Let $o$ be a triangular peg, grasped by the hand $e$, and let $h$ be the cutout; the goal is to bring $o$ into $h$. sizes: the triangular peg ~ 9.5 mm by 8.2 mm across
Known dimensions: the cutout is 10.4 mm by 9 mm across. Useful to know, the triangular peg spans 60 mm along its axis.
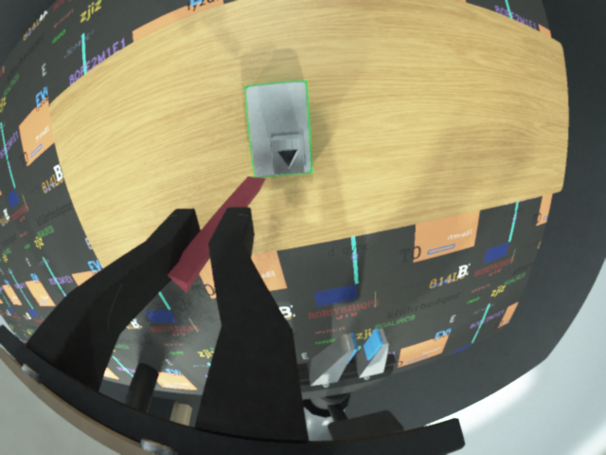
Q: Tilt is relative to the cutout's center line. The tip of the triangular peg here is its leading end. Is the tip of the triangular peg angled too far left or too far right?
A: Too far right

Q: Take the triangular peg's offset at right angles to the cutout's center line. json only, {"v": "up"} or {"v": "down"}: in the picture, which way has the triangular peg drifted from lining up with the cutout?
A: {"v": "down"}

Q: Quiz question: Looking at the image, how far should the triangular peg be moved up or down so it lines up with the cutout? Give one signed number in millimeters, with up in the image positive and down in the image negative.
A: +9.8 mm

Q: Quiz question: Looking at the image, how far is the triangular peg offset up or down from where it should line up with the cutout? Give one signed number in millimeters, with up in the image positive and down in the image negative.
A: -9.8 mm

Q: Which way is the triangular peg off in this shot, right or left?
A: It's off to the left.

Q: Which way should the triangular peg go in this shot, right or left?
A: It should go right.

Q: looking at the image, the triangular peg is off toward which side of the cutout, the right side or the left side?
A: the left side

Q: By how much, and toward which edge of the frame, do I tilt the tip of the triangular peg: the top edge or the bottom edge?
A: 17° toward the bottom edge
